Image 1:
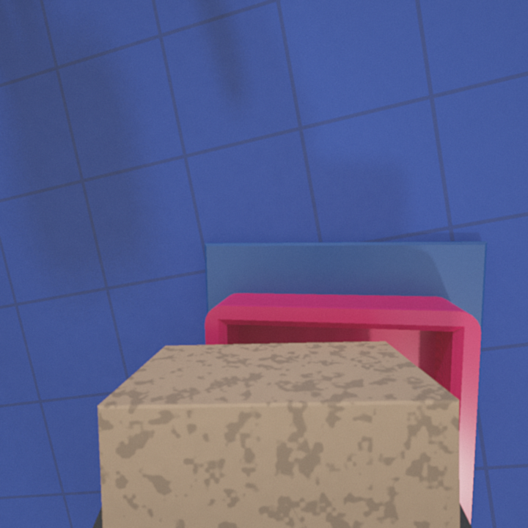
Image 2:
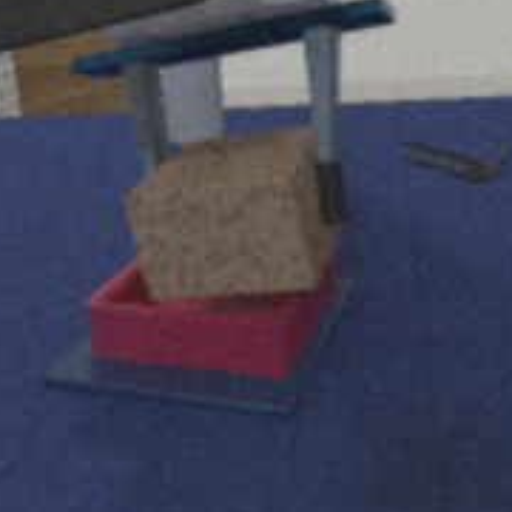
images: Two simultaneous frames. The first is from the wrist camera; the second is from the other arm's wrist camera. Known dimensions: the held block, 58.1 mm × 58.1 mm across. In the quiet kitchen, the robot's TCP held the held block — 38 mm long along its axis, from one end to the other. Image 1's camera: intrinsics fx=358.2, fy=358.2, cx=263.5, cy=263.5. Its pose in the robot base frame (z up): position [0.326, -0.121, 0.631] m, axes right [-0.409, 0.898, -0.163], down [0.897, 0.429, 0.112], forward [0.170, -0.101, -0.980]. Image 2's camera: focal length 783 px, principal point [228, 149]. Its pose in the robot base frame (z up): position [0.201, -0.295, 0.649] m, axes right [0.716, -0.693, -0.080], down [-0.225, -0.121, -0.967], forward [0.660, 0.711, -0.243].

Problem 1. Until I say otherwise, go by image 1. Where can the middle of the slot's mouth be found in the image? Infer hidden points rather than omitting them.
[333, 436]
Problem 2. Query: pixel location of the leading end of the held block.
[277, 450]
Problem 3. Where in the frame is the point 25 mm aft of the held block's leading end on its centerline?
[279, 520]
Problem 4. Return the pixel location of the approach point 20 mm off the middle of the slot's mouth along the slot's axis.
[336, 488]
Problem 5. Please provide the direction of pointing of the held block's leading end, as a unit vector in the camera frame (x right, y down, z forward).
[0.02, -0.03, 1.00]
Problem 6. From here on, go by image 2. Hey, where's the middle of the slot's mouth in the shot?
[217, 270]
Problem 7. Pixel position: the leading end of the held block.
[256, 255]
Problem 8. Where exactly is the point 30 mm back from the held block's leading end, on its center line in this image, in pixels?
[236, 178]
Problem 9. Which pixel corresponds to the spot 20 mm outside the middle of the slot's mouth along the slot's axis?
[212, 219]
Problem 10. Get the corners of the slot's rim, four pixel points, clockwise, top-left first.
[104, 299], [176, 236], [318, 245], [271, 314]
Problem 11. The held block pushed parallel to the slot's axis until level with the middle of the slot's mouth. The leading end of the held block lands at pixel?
[257, 271]
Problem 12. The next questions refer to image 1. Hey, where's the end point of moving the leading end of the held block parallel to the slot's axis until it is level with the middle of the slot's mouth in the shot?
[280, 436]
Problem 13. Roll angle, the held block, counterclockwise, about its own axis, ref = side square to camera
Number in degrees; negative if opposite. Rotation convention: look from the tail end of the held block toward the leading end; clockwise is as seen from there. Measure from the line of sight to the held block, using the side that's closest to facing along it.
0.0
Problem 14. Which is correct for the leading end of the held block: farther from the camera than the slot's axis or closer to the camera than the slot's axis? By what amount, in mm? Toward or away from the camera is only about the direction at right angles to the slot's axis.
farther, 2.7 mm
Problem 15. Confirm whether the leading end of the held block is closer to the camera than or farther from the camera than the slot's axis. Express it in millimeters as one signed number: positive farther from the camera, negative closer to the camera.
2.7
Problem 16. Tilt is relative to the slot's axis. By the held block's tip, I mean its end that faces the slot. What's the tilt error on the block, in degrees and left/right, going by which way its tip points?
7.8° left
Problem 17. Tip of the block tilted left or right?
Left
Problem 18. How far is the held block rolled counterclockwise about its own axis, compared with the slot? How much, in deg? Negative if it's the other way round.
1.1
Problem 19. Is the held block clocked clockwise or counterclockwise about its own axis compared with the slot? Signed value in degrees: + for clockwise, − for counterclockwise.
-1.1
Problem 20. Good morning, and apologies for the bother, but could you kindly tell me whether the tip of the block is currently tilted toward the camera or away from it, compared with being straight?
Away
